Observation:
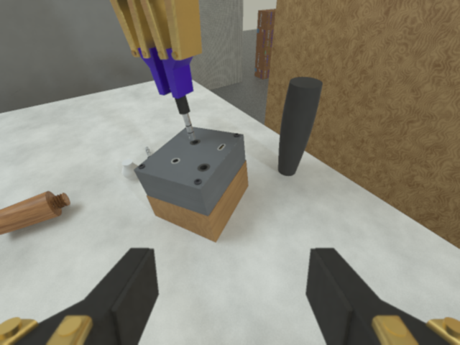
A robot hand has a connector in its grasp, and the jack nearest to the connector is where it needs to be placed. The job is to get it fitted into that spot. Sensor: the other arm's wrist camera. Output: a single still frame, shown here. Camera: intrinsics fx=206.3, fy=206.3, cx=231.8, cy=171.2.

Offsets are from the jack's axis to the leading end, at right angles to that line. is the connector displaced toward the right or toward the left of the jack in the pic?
toward the left

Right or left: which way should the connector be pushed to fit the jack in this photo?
It should be pushed to the right.

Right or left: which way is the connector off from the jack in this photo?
It's off to the left.
